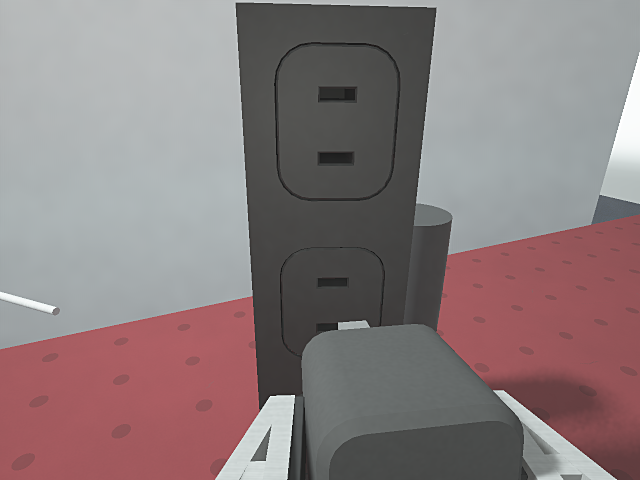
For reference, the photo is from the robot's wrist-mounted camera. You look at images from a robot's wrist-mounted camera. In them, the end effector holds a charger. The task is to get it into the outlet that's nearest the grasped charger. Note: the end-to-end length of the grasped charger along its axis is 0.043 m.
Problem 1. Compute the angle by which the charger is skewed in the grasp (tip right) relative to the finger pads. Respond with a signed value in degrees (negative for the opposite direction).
-6
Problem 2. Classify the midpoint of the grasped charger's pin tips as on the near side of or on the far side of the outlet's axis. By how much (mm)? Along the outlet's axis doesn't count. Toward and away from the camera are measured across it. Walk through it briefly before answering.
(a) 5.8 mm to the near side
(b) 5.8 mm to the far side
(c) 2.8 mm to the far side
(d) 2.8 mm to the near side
Tip at [352, 350], outlet at [332, 306]
Gap along the axis ≈ 10.6 mm
Pushed straight in, it lands at [346, 323]
Its miss has a component of 20.1 px to the far side
Scale that way ≈ 3.44 px/mm
Offset = 20.1 / 3.44 = 5.8 mm
Answer: b
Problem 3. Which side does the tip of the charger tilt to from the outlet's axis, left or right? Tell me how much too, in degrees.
Left, 5°
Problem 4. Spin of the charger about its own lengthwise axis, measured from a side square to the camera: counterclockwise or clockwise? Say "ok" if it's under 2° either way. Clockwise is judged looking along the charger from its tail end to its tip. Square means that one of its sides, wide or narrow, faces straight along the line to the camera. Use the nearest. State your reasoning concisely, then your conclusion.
Across its tip, its midline runs from [338, 351] to [365, 349]
Square to the camera, that would run from [339, 355] to [364, 344]
So it's rolled about 20° clockwise
Answer: Clockwise
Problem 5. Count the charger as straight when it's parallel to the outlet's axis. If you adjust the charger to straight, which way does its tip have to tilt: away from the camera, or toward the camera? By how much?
Toward the camera, 10 degrees
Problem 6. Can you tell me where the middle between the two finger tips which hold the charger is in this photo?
[386, 417]
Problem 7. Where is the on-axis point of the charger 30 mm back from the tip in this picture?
[391, 443]
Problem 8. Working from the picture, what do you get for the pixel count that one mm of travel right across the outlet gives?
4.1
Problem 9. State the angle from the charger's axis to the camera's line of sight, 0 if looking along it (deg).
29°
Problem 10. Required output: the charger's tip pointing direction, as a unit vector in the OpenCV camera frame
[-0.12, -0.19, 0.97]
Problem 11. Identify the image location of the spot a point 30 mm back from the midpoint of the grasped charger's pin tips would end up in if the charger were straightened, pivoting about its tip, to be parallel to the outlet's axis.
[378, 472]
